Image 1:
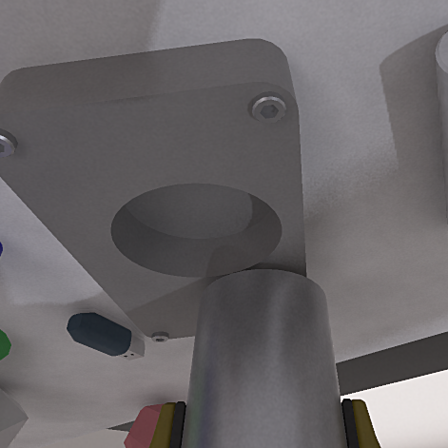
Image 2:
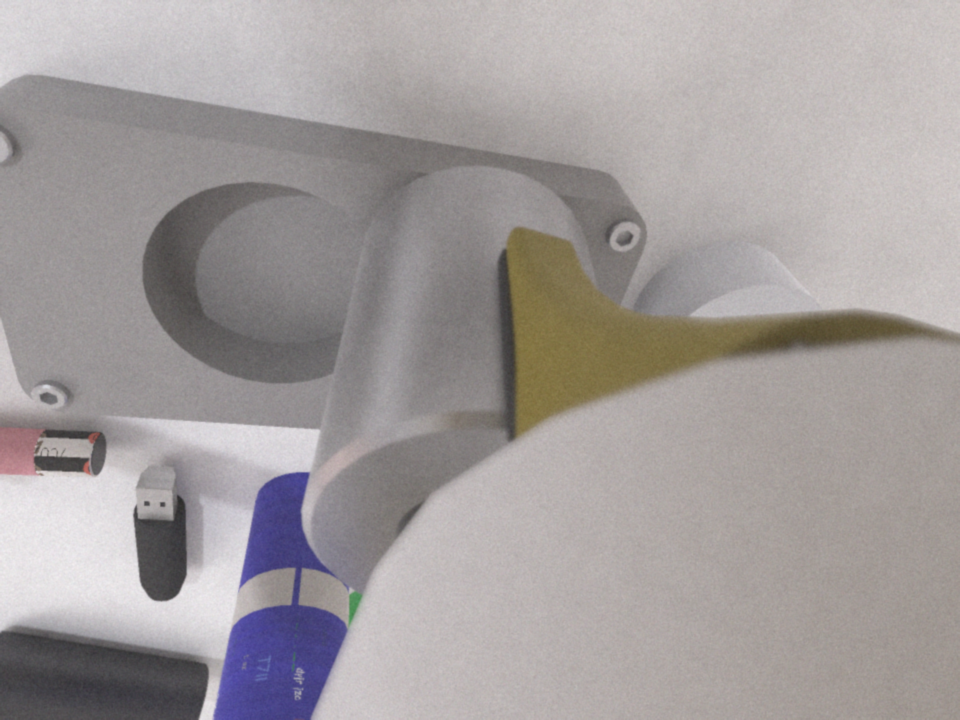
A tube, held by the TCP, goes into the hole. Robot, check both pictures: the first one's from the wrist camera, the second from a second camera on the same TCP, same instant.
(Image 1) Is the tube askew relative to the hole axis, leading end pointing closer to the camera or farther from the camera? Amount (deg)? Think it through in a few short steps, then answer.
Leading end at (263, 305)
30 mm back along its center line: (264, 414)
If it were straight, that would be at (271, 417)
The difference has a component of 2.4 px closer to the camera
At about 0.87 px/mm, that's 2.4 / 0.87 = 2.8 mm
Its back end leans asin(2.8 / 30) = 5° that way, so its leading end points farther from the camera
=> 5° farther

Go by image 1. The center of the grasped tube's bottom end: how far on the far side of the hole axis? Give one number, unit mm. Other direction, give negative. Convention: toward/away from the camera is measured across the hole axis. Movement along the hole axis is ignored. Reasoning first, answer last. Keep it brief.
Image 1: leading end at (263, 305), hole at (199, 237)
Image 2: leading end at (474, 272), hole at (271, 294)
Let g be the gap along the axis, d the offset away from image 1's camera, and s the offset to the right in image 1
s ≈ 17.6 mm
In image 1 it looks 20.8 mm out along the axis: 0.84 g + 0.54 d - 0.05 s = 20.8
In image 2 it looks 32.6 mm across the axis (right is positive): 1.0 d = 32.6
Solving: g = 4.9 mm, d = 32.6 mm
=> +32.6

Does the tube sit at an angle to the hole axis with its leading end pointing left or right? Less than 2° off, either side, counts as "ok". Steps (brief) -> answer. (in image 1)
Leading end at (263, 305)
30 mm back along its center line: (264, 414)
If it were straight, that would be at (271, 417)
The difference has a component of 8.1 px left
At about 3.85 px/mm, that's 8.1 / 3.85 = 2.1 mm
Its back end leans asin(2.1 / 30) = 4° that way, so its leading end points right
=> Right

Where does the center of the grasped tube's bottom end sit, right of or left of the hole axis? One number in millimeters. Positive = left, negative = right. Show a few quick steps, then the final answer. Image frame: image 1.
Leading end at (263, 305), hole at (199, 237)
Gap along the axis ≈ 4.9 mm
Pushed straight in, it lands at (262, 290)
Its miss has a component of 60.8 px right
Scale that way ≈ 3.45 px/mm
Offset = 60.8 / 3.45 = 17.6 mm
=> -17.6

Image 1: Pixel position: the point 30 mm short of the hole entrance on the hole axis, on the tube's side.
(193, 362)

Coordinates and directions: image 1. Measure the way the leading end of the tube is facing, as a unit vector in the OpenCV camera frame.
[-0.02, -0.66, 0.75]

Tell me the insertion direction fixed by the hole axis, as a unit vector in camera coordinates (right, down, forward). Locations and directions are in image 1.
[-0.08, -0.72, 0.69]

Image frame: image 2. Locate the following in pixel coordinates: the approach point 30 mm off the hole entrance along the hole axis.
(246, 407)

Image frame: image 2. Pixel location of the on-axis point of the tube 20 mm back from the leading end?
(475, 345)

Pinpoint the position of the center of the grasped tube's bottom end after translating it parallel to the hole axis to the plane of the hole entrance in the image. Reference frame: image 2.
(471, 258)

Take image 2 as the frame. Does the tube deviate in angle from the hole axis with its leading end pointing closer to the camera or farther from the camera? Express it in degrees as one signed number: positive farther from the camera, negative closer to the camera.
-3
